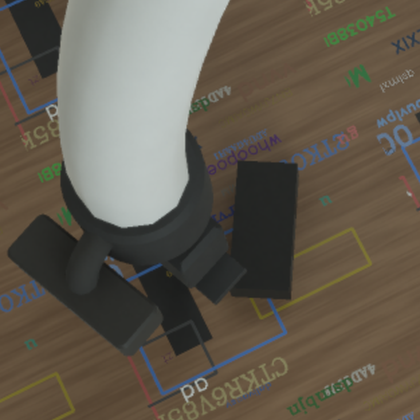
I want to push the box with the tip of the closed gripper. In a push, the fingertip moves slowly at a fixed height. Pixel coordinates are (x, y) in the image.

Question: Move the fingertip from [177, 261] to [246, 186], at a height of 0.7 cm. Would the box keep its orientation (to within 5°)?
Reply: No
